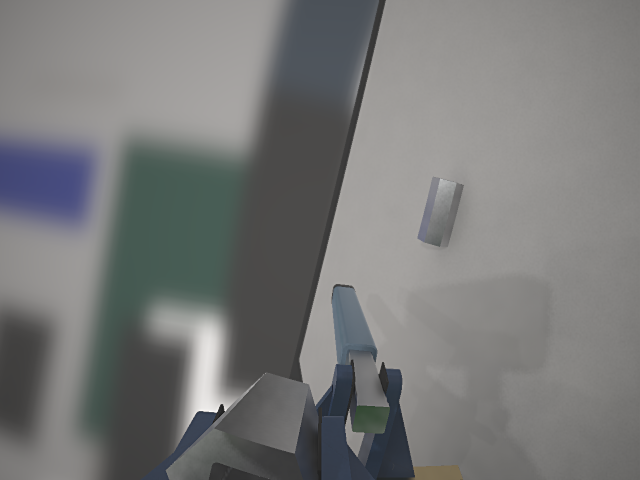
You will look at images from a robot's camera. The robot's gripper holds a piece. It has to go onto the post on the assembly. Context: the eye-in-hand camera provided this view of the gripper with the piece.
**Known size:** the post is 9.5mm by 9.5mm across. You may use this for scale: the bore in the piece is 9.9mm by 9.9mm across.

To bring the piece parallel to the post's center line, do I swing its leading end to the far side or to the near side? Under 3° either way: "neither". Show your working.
If it were straight, the piece would be seen about 34° from end-on
It's seen about 19° from end-on
Its tail end leans 34 - 19 = 15° to the near side, so its leading end points to the far side
=> Near side
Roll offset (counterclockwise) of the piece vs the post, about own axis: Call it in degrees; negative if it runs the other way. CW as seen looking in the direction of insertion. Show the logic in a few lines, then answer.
Across its leading end, its midline runs from (239, 400) to (318, 423)
Matched to the post, that would run from (238, 405) to (319, 418)
So it's rolled about 8° clockwise
=> -8
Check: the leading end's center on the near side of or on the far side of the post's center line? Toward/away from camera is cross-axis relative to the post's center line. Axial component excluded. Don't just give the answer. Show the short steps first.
Leading end at (278, 412), post at (370, 419)
Gap along the axis ≈ 3.2 mm
Pushed straight on, it lands at (279, 406)
Its miss has a component of 14.8 px to the near side
Scale that way ≈ 2.9 px/mm
Offset = 14.8 / 2.9 = 5.1 mm
=> Near side
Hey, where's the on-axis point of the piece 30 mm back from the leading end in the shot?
(258, 456)
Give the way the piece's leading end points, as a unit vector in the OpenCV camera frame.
[0.01, 0.19, 0.98]
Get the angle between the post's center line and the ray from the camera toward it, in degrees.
35°
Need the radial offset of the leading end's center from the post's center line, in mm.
25.9 mm
